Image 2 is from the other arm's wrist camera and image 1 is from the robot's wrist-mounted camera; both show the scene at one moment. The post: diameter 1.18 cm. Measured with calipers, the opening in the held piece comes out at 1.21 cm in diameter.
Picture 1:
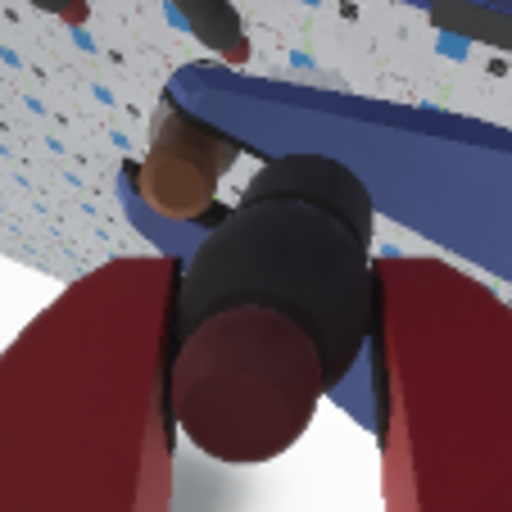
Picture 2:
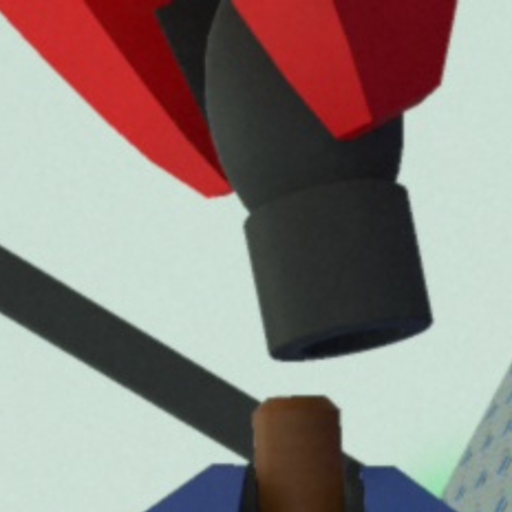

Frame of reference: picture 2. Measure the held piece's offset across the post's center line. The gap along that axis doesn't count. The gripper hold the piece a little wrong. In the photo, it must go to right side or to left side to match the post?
Left side
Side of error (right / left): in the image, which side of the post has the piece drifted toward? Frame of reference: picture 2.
Right
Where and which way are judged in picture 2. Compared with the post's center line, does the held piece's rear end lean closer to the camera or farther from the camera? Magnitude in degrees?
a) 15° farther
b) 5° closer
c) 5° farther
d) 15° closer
c
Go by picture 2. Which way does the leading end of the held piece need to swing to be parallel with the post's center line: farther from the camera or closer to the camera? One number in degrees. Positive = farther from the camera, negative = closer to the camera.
5
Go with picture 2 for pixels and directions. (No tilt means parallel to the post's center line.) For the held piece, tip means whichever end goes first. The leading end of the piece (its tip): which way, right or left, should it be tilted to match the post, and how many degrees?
Left, 8°
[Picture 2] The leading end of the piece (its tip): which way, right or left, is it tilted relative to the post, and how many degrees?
Right, 8°
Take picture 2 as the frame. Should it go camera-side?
No.
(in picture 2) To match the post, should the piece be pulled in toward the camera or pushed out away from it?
Pushed out
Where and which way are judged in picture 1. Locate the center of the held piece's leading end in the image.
[306, 217]
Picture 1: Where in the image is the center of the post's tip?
[177, 184]
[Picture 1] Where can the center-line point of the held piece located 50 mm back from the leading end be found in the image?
[242, 400]
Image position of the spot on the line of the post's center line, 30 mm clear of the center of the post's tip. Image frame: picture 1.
[154, 251]
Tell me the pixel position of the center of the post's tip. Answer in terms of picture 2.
[295, 396]
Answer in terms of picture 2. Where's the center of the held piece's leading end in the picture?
[351, 341]
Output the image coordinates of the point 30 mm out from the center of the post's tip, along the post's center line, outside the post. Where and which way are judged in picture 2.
[284, 165]
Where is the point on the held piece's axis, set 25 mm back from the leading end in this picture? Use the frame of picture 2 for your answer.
[309, 131]
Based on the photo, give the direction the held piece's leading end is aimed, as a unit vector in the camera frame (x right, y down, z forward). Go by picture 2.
[0.19, 0.98, 0.00]
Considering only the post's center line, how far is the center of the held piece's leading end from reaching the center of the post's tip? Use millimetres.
5.4 mm
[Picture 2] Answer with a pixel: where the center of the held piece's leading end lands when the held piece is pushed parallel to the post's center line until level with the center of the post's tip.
[353, 388]
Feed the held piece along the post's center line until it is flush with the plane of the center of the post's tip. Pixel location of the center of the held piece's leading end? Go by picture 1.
[305, 206]
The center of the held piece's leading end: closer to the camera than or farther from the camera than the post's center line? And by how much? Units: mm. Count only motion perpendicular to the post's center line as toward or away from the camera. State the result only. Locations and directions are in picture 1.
farther, 1.0 mm
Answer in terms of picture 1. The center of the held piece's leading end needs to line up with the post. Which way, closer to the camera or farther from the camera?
closer
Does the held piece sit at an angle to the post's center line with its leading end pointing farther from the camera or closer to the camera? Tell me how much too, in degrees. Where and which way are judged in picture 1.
closer, 5°
